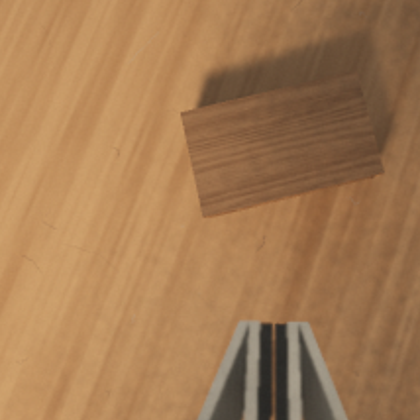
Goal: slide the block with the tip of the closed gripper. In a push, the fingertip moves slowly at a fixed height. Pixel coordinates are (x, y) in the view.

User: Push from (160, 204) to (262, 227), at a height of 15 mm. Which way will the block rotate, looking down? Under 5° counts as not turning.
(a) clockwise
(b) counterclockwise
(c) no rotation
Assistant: b
